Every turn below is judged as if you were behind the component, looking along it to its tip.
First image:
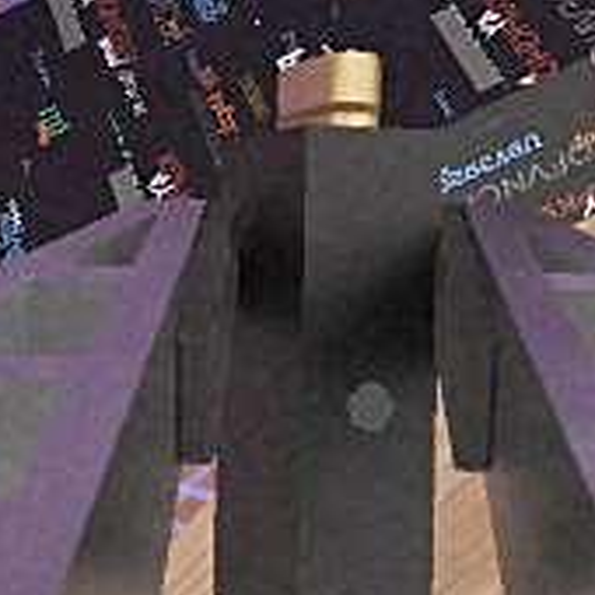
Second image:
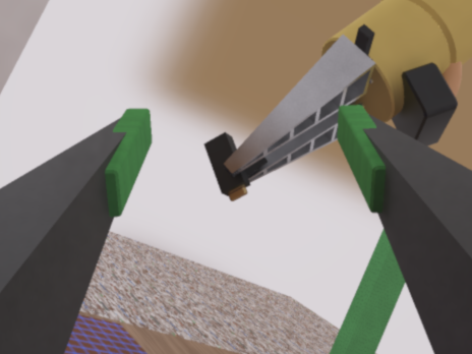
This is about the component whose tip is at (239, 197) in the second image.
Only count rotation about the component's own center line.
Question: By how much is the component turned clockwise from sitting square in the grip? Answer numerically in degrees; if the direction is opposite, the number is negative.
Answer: 24.2
